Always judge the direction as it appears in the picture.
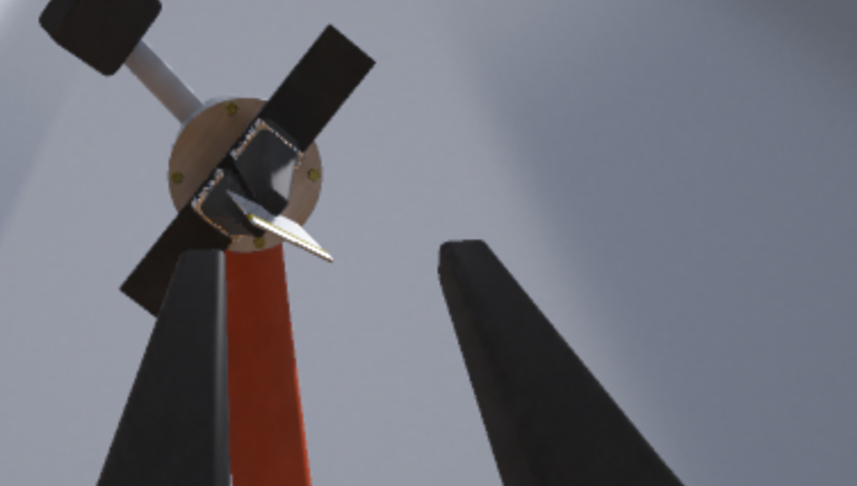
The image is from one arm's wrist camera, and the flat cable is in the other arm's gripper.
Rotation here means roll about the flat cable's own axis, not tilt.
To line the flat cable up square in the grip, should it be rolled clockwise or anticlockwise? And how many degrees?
11 degrees clockwise

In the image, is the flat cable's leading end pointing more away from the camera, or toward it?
toward

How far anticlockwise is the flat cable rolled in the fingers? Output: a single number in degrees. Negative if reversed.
11
